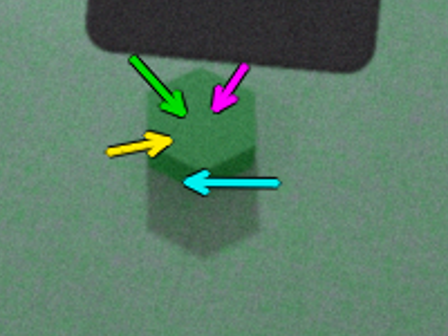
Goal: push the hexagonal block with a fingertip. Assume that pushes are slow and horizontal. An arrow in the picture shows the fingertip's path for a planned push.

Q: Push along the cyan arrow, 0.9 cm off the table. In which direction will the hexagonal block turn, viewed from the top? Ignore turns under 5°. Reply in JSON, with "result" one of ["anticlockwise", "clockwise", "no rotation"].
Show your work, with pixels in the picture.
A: The push goes from (276, 183) to (187, 182).
In the picture, it goes mostly left.
The center of mass is at (200, 129).
The push's line passes below the center of mass.
Pushing left, below the center of mass, turns it clockwise.
Answer: {"result": "clockwise"}
